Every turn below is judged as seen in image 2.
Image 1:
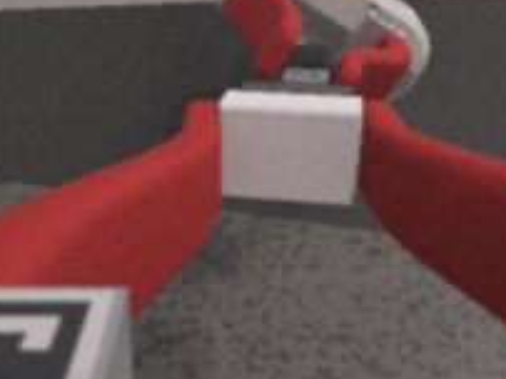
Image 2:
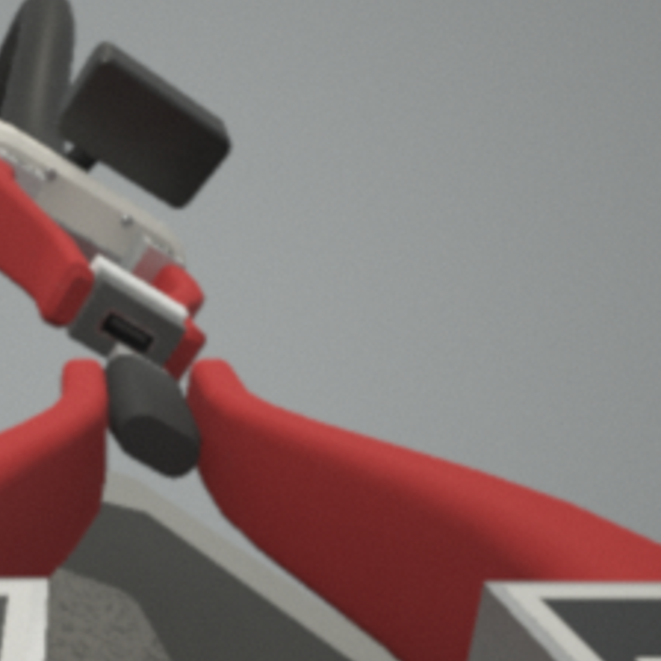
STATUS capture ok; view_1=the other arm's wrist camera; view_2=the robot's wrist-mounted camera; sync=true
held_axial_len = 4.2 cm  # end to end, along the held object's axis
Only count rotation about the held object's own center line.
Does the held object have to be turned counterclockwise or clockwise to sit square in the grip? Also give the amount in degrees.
Counterclockwise, 31 degrees
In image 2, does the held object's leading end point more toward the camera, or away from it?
Away
